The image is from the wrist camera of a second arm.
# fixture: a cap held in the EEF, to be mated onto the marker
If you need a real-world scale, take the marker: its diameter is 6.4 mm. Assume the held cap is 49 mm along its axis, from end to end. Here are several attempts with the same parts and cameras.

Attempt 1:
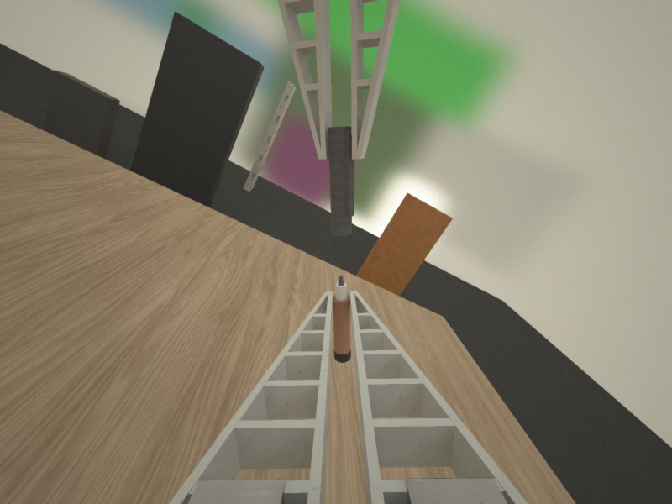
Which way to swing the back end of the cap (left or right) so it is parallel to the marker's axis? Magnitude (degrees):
0.0°
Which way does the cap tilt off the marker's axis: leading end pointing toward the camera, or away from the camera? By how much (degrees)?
0.0°
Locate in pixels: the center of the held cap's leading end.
(341, 233)

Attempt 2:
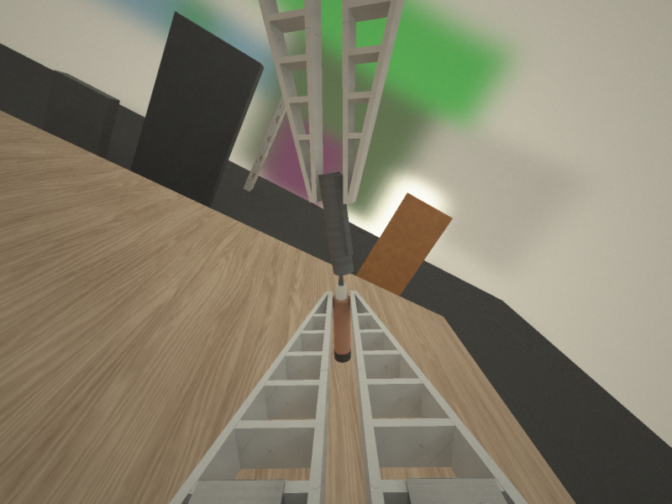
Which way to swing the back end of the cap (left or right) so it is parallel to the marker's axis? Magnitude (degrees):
Right, 6.9°
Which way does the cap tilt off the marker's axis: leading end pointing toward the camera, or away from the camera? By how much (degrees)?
Toward, 7.1°
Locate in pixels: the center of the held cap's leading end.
(343, 272)

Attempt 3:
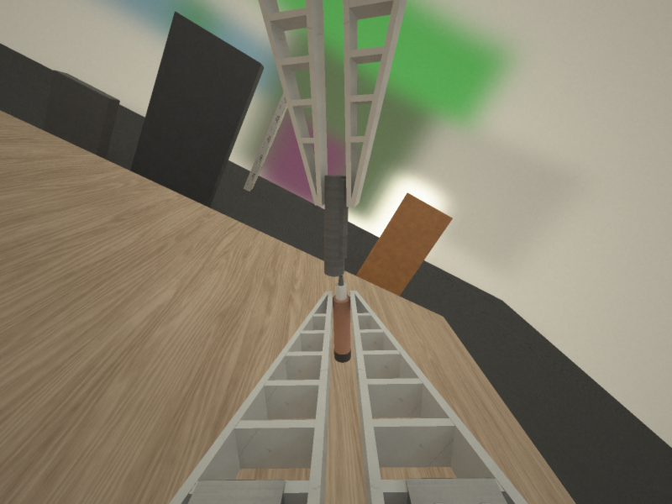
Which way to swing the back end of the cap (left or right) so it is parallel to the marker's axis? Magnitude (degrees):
Left, 2.5°
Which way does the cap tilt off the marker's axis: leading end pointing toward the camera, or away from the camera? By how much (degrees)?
Toward, 3.3°
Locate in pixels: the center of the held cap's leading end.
(334, 272)

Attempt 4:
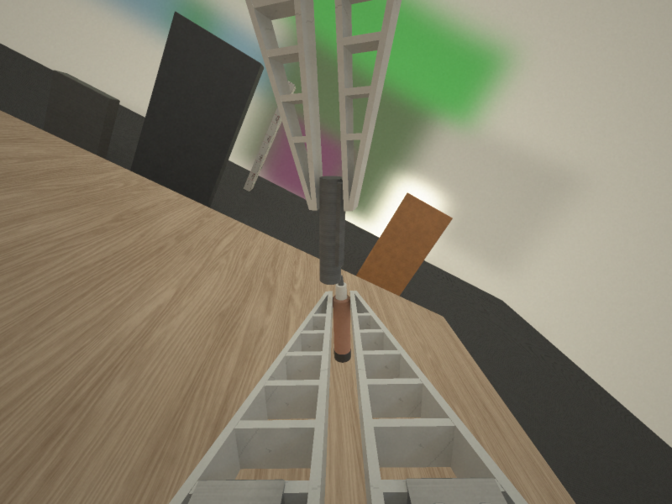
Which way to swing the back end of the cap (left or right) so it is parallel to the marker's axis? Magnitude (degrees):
Left, 2.7°
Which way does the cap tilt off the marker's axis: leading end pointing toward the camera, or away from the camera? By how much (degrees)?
Away, 0.8°
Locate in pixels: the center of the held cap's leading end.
(330, 280)

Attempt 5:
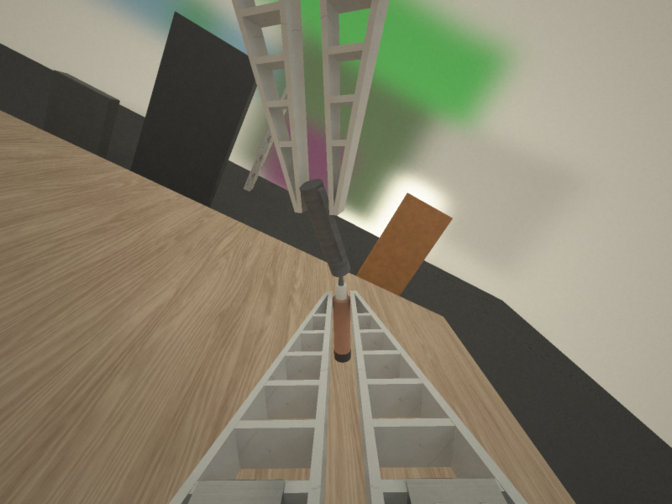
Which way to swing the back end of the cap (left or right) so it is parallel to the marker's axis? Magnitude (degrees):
Right, 14.2°
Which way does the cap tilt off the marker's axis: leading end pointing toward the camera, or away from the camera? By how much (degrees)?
Away, 13.5°
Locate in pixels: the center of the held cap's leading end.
(340, 270)

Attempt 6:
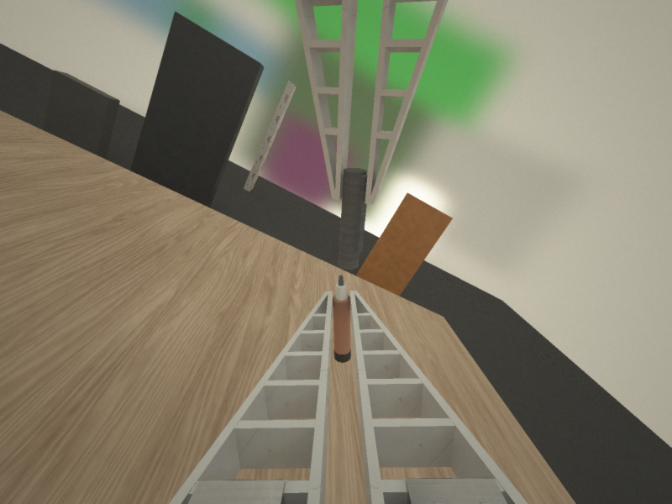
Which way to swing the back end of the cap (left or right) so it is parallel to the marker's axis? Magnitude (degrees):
Left, 4.1°
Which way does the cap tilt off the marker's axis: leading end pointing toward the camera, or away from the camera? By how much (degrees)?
Away, 5.5°
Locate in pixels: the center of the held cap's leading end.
(348, 264)

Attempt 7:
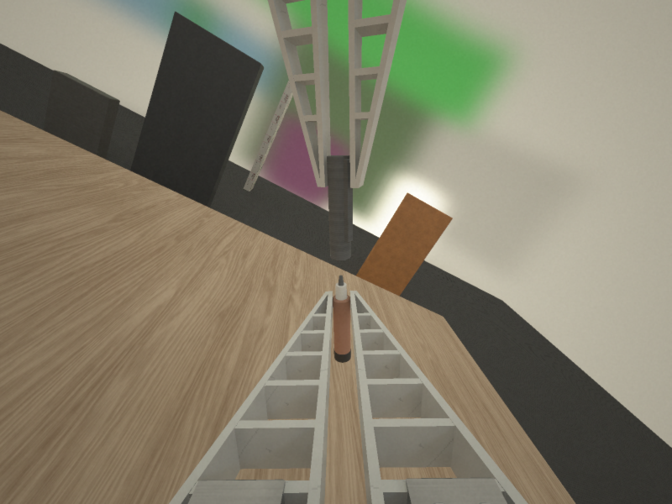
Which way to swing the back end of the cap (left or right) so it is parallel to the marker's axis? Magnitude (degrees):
0.0°
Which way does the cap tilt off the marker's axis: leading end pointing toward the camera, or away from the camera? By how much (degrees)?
0.0°
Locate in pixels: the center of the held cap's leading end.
(340, 256)
